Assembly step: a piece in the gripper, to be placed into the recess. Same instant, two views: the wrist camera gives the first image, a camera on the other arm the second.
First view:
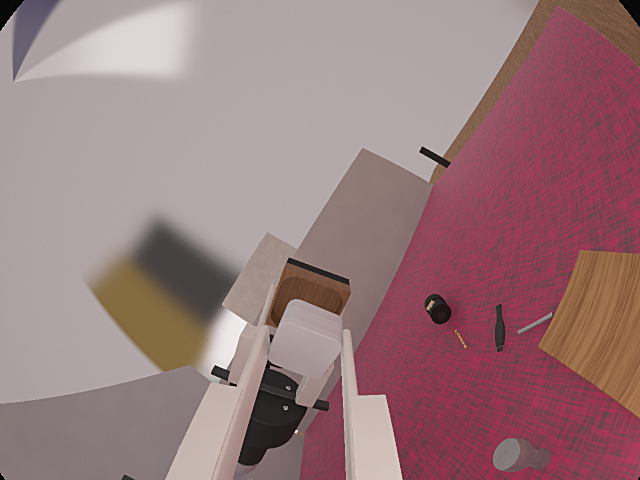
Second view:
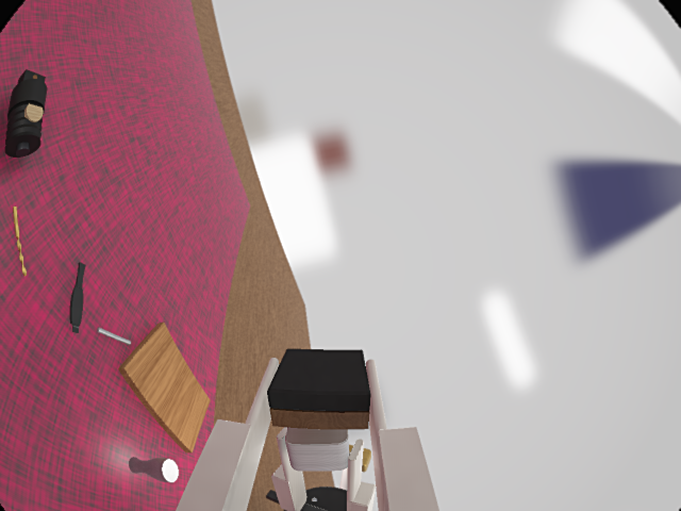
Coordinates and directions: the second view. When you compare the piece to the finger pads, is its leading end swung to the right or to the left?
left
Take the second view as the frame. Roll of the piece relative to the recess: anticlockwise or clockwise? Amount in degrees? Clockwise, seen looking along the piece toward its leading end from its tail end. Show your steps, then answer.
Across its leading end, its midline runs from (288, 425) to (346, 424)
Matched to the recess, that would run from (288, 424) to (346, 424)
So it's rolled about 2° clockwise
So: clockwise, 2°
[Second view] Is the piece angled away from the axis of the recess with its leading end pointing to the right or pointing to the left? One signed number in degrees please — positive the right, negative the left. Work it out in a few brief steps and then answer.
Leading end at (317, 425)
20 mm back along its center line: (320, 447)
If it were straight, that would be at (318, 446)
The difference has a component of 1.4 px to the right
At about 1.56 px/mm, that's 1.4 / 1.56 = 0.9 mm
Its tail end leans asin(0.9 / 20) = 3° that way, so its leading end points to the left
So: -3
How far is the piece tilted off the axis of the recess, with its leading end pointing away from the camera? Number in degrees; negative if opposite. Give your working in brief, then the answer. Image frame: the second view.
Leading end at (317, 425)
20 mm back along its center line: (320, 447)
If it were straight, that would be at (318, 446)
The difference has a component of 1.3 px nearer to the camera
At about 1.06 px/mm, that's 1.3 / 1.06 = 1.2 mm
Its tail end leans asin(1.2 / 20) = 3° that way, so its leading end points further from the camera
So: 3
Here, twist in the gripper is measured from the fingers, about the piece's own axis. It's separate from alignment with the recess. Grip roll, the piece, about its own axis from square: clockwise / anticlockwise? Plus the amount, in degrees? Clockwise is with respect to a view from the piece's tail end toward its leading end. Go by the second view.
clockwise, 22°
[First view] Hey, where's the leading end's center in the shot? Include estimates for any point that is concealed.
(308, 328)
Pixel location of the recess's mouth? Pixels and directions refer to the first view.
(305, 310)
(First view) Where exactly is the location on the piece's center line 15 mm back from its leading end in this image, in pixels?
(305, 343)
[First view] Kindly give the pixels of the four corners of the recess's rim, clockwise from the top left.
(285, 272), (347, 294), (323, 342), (267, 323)
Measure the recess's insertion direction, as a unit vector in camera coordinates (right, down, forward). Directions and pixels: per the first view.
[0.03, -0.31, 0.95]
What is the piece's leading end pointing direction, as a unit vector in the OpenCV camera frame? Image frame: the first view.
[0.10, -0.34, 0.93]
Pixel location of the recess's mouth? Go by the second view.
(322, 402)
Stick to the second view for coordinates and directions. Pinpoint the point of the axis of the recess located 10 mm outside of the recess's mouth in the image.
(323, 415)
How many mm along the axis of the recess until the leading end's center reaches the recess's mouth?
17.9 mm
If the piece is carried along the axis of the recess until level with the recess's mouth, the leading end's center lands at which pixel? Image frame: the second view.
(315, 403)
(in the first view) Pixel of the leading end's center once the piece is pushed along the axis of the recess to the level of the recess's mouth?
(310, 313)
